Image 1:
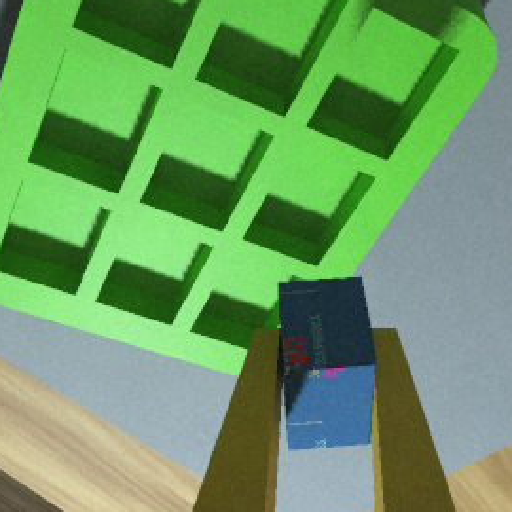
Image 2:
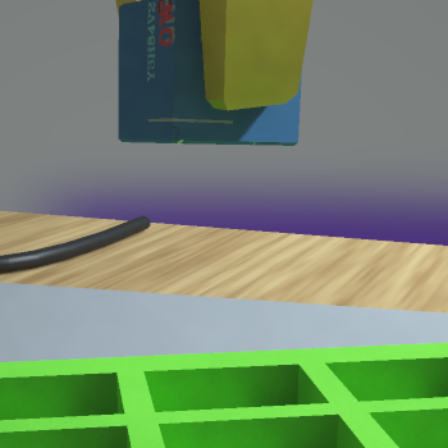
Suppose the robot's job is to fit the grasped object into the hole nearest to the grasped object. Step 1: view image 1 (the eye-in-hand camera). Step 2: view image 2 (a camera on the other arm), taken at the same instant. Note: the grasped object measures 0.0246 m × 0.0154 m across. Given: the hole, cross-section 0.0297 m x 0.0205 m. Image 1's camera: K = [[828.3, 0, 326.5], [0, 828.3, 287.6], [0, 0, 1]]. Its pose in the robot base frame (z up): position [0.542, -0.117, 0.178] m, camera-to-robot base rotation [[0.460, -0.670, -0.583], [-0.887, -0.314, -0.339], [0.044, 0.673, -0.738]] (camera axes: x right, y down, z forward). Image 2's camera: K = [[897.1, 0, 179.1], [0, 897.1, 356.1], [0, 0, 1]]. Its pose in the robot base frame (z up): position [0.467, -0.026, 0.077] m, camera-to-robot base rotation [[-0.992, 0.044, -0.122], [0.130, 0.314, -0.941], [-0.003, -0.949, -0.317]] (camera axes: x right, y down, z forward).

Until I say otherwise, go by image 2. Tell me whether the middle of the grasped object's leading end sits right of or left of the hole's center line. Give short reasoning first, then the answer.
Leading end at (208, 144), hole at (232, 386)
Gap along the axis ≈ 42.2 mm
Pushed straight in, it lands at (206, 389)
Its miss has a component of 25.2 px left
Scale that way ≈ 5.66 px/mm
Offset = 25.2 / 5.66 = 4.5 mm
Final answer: left
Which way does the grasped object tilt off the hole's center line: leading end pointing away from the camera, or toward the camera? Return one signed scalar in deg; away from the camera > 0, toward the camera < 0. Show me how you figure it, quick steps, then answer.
If it were straight, the grasped object would be seen about 85° from end-on
It's seen about 90° from end-on
Its back end leans 90 - 85 = 5° away from the camera, so its leading end points toward the camera
Final answer: -5
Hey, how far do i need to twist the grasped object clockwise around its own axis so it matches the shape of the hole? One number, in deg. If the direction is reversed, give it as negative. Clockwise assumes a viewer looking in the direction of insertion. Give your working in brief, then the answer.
Across its leading end, its midline runs from (146, 142) to (264, 145)
Matched to the hole, that would run from (135, 142) to (280, 145)
So it's rolled about 27° counterclockwise
Final answer: +27
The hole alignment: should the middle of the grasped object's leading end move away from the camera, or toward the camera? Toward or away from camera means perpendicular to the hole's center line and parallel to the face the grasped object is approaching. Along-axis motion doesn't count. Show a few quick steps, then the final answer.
Image 2: leading end at (208, 144), hole at (232, 386)
Image 1: leading end at (319, 321), hole at (307, 209)
Let g be the gap along the axis, d the offset away from image 2's camera, and s the offset to the right in image 2
s ≈ -4.5 mm
In image 2 it looks 39.0 mm out along the axis: 0.94 g + 0.35 d + 0.01 s = 39.0
In image 1 it looks 1.4 mm across the axis (right is positive): 0.78 d - 0.62 s = 1.4
Solving: g = 42.2 mm, d = -1.8 mm
Final answer: away
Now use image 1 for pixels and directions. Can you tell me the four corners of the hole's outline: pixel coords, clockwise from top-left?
(295, 144), (376, 177), (317, 266), (241, 239)
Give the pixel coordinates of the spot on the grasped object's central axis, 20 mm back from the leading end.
(330, 406)
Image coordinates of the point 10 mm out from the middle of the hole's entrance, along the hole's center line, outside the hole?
(308, 236)
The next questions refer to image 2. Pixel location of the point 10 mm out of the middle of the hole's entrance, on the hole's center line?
(233, 332)
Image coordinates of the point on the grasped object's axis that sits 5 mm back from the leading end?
(209, 111)
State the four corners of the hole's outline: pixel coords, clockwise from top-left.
(143, 371), (298, 364), (329, 403), (155, 412)
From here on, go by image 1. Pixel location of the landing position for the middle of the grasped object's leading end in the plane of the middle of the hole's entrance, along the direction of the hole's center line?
(312, 193)
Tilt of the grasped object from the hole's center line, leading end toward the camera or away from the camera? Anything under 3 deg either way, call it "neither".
toward
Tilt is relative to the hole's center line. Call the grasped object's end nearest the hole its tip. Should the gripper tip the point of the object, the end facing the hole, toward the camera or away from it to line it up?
Away from it
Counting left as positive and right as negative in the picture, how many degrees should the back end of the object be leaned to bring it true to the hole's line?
3°
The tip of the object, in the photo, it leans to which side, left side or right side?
left
